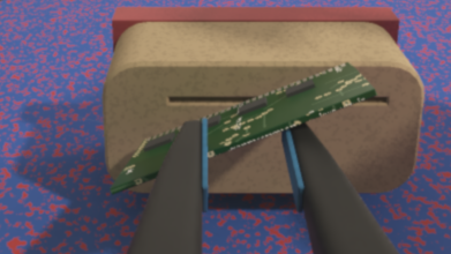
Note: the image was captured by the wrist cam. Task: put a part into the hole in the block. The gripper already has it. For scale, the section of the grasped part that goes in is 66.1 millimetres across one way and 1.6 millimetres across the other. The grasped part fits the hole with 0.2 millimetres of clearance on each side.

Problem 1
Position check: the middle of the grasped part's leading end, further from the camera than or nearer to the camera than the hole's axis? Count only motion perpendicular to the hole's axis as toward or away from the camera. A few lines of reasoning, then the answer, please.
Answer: Leading end at (246, 103), hole at (278, 101)
Gap along the axis ≈ 2.8 mm
Pushed straight in, it lands at (245, 98)
Its miss has a component of 7.8 px nearer to the camera
Scale that way ≈ 2.91 px/mm
Offset = 7.8 / 2.91 = 2.7 mm
Answer: Nearer
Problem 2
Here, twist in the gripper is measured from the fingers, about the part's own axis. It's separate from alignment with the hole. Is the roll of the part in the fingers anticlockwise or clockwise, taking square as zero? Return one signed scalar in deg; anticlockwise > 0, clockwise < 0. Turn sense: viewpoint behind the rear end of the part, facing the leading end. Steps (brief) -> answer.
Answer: Across its leading end, its midline runs from (148, 140) to (346, 65)
Square in the fingers, that would run from (141, 101) to (354, 106)
So it's rolled about 22° anticlockwise
Answer: 22
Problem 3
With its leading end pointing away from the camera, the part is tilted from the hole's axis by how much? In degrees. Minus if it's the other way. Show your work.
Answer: Leading end at (246, 103)
30 mm back along its center line: (242, 130)
If it were straight, that would be at (254, 167)
The difference has a component of 34.4 px nearer to the camera
At about 3.46 px/mm, that's 34.4 / 3.46 = 9.9 mm
Its rear end leans asin(9.9 / 30) = 19° that way, so its leading end points further from the camera
Answer: 19
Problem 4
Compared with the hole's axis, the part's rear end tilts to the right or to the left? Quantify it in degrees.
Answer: Left, 2°
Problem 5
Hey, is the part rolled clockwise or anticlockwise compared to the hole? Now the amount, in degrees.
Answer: Anticlockwise, 23°
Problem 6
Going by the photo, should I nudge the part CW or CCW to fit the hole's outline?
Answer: Nudge it 23° CW.
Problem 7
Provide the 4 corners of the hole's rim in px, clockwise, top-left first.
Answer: (171, 98), (384, 98), (384, 104), (171, 104)
